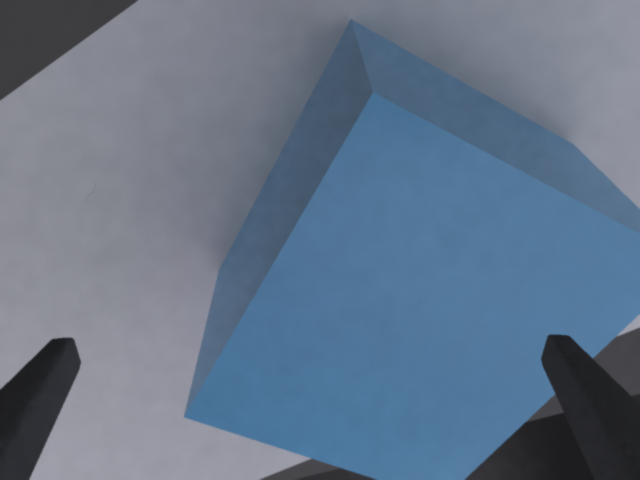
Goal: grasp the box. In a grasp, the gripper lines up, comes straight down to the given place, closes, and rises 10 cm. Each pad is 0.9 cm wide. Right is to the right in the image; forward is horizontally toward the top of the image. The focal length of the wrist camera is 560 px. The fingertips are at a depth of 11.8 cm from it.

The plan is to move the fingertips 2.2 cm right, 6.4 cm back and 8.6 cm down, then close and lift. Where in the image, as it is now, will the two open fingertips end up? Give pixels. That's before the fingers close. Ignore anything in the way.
(244, 317) and (488, 316)

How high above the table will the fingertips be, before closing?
6.9 cm

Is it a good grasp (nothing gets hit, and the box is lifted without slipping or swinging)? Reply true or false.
false
